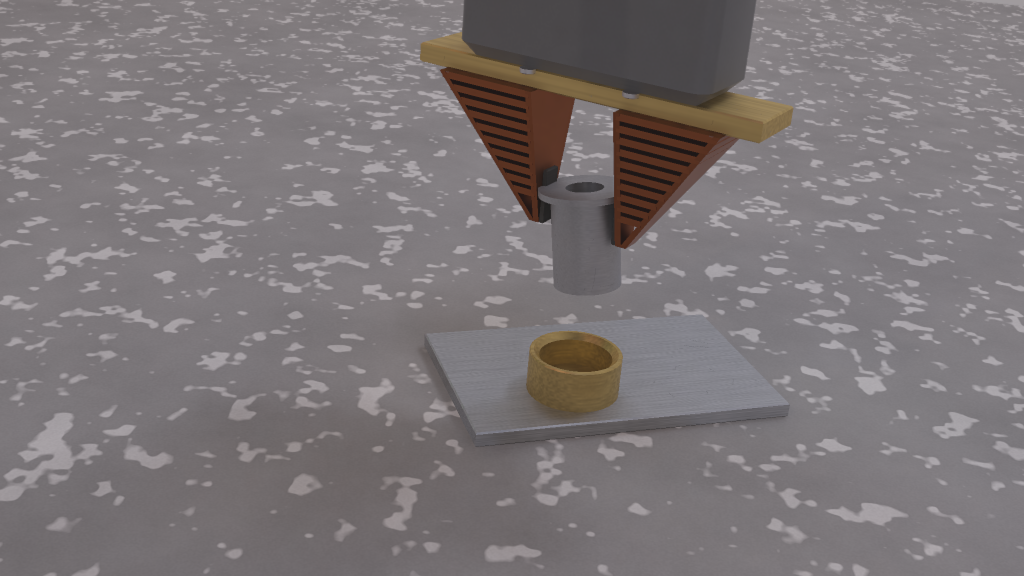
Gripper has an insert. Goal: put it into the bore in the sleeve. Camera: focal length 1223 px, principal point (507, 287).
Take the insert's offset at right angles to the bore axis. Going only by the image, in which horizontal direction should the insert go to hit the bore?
Leftward
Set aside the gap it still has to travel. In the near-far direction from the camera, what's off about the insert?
It's too near the camera.
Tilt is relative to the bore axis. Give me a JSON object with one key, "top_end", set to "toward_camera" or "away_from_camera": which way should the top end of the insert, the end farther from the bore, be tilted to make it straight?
{"top_end": "toward_camera"}
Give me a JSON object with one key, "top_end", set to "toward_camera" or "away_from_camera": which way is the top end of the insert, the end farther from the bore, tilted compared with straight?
{"top_end": "away_from_camera"}
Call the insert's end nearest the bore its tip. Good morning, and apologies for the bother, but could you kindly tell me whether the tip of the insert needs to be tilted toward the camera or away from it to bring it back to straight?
Away
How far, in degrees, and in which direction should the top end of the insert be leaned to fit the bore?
7.3° to the right
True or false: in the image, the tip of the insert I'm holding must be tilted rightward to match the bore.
False
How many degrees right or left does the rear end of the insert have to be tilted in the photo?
7.3° right.
